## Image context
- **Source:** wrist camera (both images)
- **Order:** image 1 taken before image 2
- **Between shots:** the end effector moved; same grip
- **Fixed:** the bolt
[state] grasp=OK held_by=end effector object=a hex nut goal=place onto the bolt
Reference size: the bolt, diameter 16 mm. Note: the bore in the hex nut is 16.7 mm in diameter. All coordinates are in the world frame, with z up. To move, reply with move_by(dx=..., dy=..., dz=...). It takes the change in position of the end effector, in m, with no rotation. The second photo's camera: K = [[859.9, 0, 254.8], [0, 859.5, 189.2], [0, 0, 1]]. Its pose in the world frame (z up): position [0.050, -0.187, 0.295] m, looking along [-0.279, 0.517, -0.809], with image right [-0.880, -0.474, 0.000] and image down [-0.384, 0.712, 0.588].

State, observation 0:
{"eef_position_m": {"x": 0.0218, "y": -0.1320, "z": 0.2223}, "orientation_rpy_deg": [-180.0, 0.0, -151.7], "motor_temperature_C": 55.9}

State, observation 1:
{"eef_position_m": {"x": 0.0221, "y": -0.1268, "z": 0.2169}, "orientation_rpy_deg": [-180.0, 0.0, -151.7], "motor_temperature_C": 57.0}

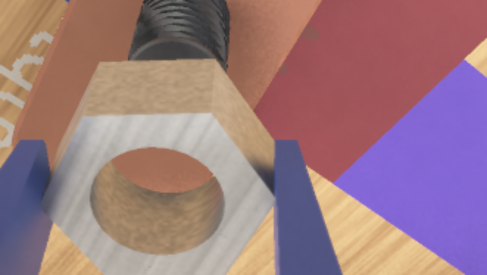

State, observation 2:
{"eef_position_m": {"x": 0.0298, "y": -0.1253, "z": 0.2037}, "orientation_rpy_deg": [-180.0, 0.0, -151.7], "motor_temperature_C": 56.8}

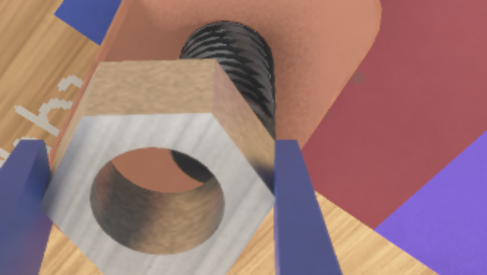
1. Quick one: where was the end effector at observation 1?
{"x": 0.0221, "y": -0.1268, "z": 0.2169}
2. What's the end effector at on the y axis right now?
-0.1253 m
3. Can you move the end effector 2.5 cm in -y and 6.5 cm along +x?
move_by(dx=0.0650, dy=-0.0250, dz=0.0000)
